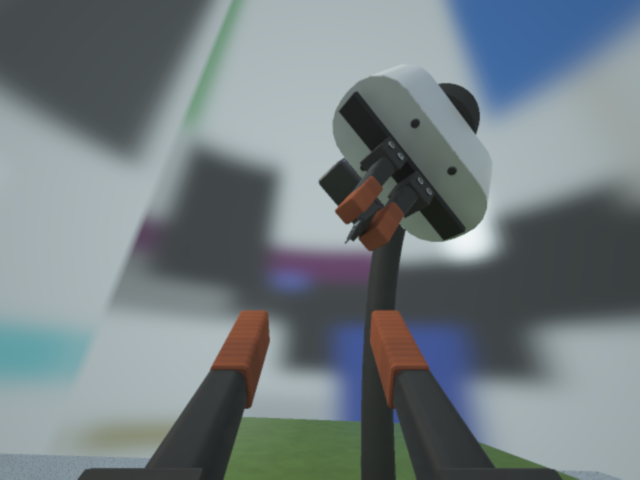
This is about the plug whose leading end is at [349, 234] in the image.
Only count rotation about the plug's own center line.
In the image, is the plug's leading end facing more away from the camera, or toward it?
Toward

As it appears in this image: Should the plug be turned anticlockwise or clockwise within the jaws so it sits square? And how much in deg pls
Clockwise, 23°

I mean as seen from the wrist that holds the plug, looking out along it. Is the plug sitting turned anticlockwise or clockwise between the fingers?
Clockwise

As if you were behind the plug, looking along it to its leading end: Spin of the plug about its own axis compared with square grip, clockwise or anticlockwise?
Clockwise
